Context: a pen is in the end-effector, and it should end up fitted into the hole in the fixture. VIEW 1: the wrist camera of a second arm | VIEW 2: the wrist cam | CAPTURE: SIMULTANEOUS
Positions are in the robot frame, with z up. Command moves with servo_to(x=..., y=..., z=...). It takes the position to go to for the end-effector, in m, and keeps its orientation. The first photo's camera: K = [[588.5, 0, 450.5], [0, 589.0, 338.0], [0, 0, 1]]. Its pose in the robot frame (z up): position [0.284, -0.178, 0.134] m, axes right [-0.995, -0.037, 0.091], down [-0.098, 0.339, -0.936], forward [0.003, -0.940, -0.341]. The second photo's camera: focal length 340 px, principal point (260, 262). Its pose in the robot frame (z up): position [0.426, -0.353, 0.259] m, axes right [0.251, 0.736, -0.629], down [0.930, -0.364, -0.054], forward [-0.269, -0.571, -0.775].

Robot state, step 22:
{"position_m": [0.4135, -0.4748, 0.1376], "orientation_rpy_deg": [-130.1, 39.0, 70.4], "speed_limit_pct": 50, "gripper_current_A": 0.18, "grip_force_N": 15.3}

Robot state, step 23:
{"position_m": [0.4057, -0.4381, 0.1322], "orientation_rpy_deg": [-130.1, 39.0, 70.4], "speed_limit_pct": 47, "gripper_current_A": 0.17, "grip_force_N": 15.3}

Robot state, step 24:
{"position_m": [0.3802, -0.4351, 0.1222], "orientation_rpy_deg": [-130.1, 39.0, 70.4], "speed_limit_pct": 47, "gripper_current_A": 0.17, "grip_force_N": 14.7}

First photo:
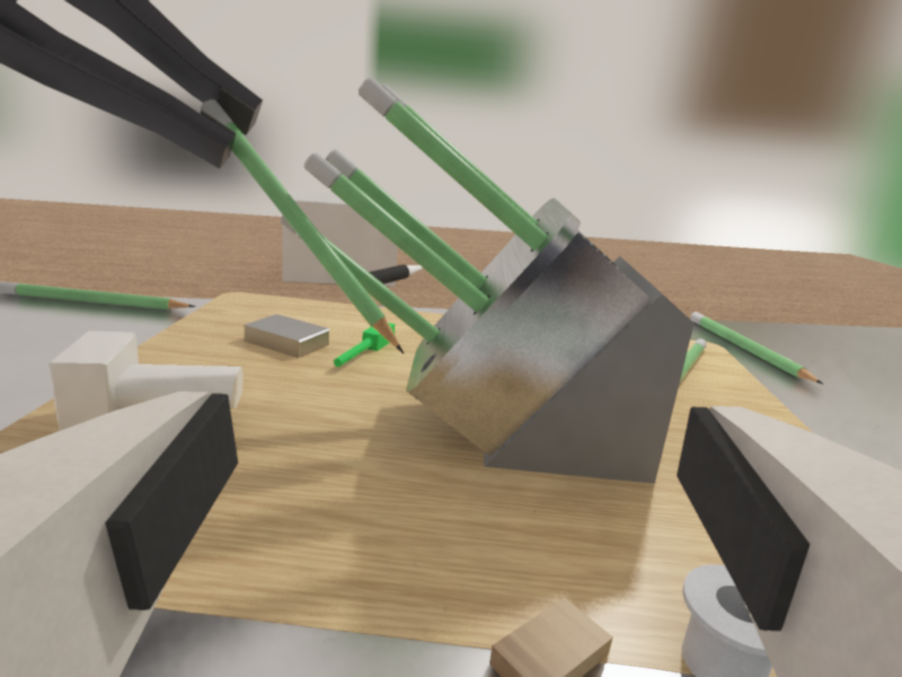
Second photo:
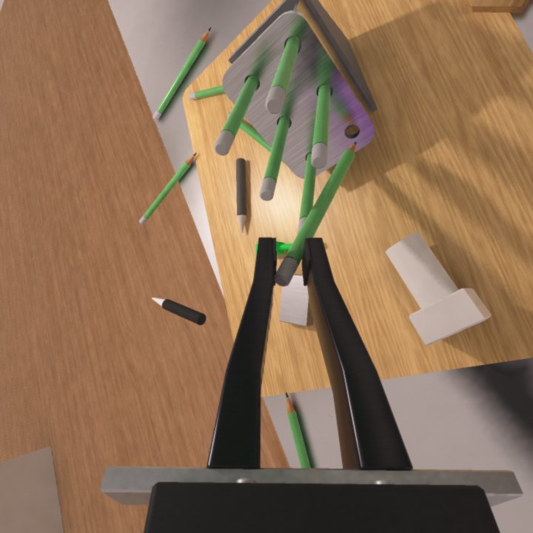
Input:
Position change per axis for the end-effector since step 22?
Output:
[-0.0333, 0.0397, -0.0154]

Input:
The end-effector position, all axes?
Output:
[0.3802, -0.4351, 0.1222]
